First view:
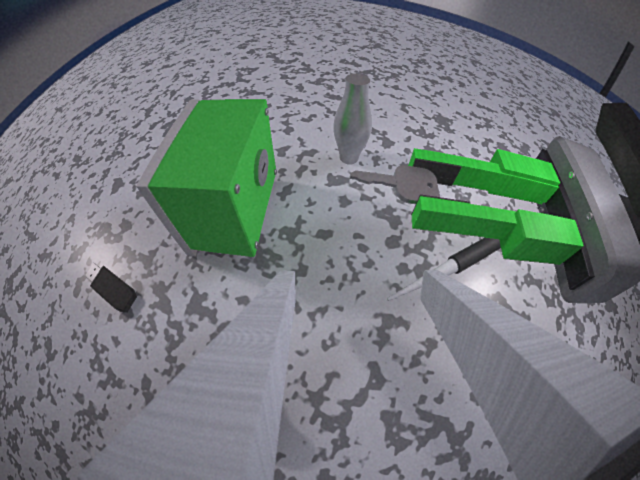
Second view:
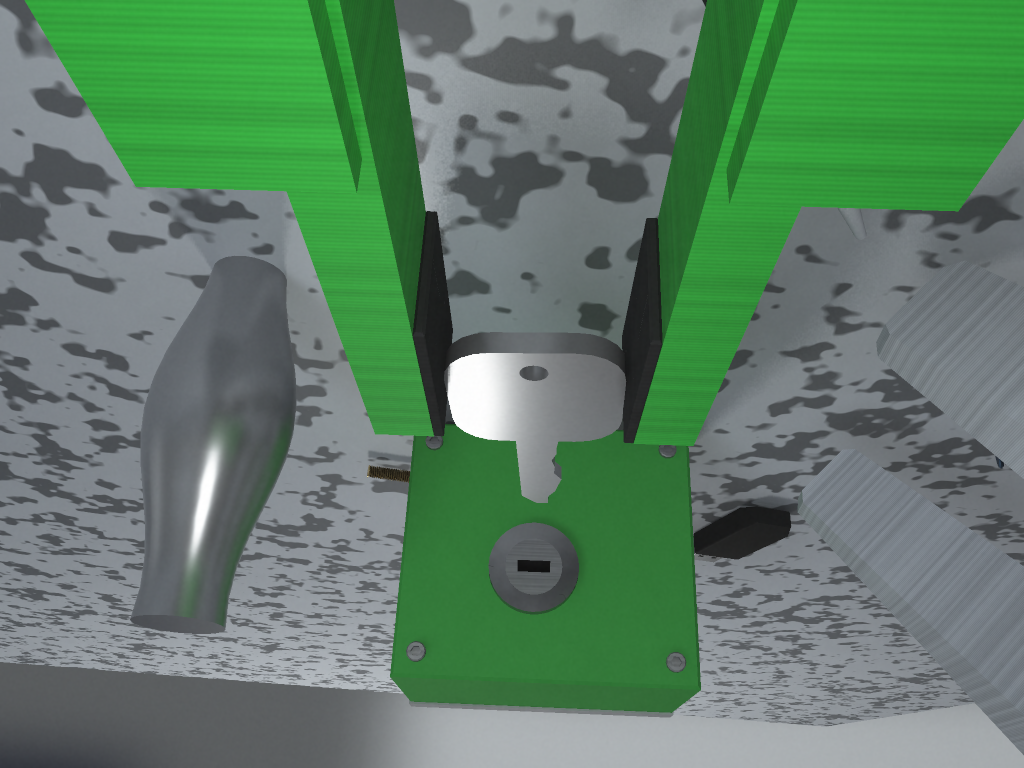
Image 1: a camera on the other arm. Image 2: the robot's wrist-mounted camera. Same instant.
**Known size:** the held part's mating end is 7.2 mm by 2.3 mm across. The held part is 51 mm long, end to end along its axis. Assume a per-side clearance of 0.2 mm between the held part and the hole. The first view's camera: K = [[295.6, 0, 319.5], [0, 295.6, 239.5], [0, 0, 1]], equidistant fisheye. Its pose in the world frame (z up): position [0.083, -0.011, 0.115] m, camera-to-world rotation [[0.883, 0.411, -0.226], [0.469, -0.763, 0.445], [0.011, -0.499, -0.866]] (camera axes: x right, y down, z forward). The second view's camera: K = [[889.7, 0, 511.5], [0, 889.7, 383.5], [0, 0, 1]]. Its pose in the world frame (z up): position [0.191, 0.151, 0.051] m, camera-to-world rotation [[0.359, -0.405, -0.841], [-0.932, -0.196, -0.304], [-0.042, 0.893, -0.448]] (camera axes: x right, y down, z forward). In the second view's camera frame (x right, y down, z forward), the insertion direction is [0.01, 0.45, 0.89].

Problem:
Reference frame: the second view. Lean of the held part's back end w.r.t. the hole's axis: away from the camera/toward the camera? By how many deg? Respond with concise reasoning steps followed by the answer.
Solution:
If it were straight, the held part would be seen about 19° from end-on
It's seen about 24° from end-on
Its back end leans 24 - 19 = 5° away from the camera, so its leading end points toward the camera
Answer: away, 5 degrees
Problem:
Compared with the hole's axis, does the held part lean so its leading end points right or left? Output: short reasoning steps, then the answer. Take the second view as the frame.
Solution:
Leading end at (542, 496)
50 mm back along its center line: (533, 346)
If it were straight, that would be at (551, 370)
The difference has a component of 19.1 px left
At about 7.48 px/mm, that's 19.1 / 7.48 = 2.6 mm
Its back end leans asin(2.6 / 50) = 3° that way, so its leading end points right
Answer: right
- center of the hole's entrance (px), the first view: (263, 167)
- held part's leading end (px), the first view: (350, 176)
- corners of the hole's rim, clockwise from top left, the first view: (264, 161), (265, 164), (262, 174), (261, 170)
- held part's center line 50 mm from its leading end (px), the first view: (435, 187)
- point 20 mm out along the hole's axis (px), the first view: (298, 170)
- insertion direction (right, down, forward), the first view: [-0.99, -0.10, 0.05]
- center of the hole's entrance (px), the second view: (533, 566)
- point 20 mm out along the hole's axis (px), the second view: (535, 541)
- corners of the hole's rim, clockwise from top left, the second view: (517, 559), (550, 561), (550, 572), (517, 571)
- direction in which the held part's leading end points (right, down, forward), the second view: [0.05, 0.51, 0.86]
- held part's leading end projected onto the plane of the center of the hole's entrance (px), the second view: (537, 566)
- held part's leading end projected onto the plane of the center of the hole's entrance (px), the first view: (263, 168)
